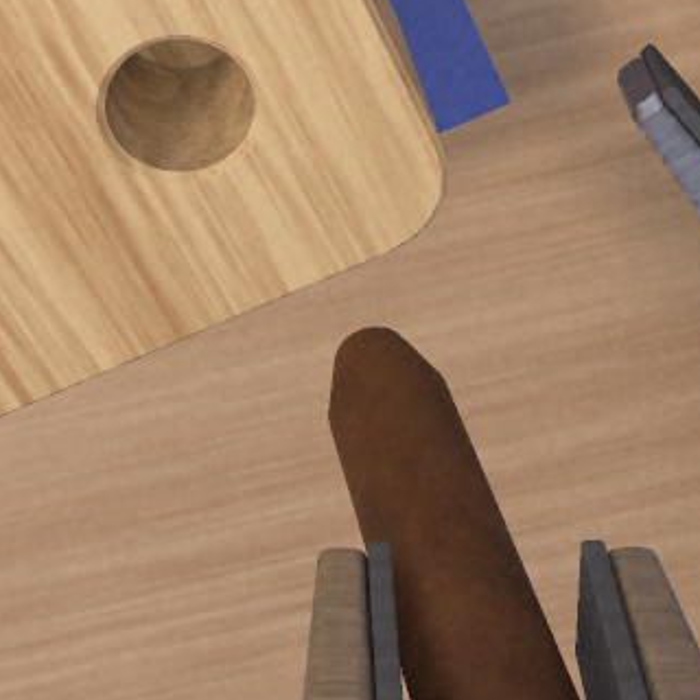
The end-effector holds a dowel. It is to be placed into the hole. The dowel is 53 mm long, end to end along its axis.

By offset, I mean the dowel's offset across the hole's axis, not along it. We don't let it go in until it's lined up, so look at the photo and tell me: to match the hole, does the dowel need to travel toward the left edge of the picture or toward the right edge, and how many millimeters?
Toward the left edge, 15.5 mm
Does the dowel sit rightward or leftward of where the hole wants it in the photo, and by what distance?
Rightward, 15.5 mm
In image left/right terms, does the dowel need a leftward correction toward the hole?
Yes
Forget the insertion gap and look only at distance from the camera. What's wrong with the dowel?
Too far from the camera.
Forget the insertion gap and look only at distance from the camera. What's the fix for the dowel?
Move it toward the camera.
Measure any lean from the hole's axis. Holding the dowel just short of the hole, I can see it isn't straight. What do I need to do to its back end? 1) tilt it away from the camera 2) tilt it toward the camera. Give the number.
2
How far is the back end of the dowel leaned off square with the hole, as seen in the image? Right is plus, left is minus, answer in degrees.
6°
